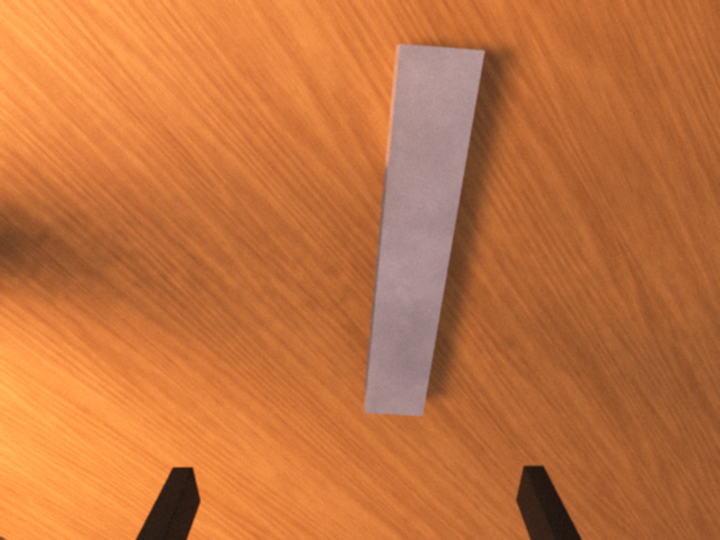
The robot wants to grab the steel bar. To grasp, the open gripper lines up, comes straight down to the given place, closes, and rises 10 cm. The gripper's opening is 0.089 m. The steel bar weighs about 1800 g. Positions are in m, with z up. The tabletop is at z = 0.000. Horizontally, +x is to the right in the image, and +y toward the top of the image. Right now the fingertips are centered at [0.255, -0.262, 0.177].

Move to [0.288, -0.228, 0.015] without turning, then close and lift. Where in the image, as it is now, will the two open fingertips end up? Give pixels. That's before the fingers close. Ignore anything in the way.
[338, 200] and [491, 200]

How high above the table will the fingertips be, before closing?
0.015 m

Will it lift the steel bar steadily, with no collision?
No
